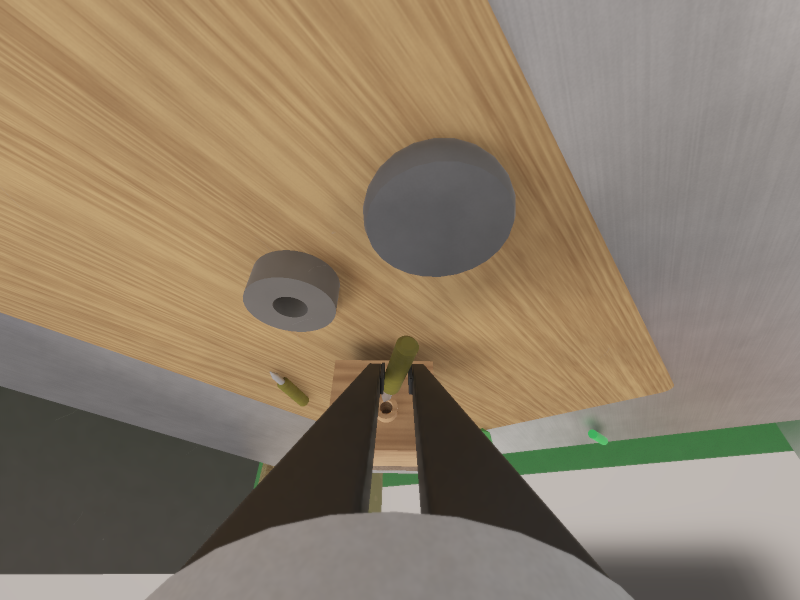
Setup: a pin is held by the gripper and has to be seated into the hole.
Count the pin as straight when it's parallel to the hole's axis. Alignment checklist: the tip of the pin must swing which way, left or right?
right
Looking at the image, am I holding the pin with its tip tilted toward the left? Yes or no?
Yes
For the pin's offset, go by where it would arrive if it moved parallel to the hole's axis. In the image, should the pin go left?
No
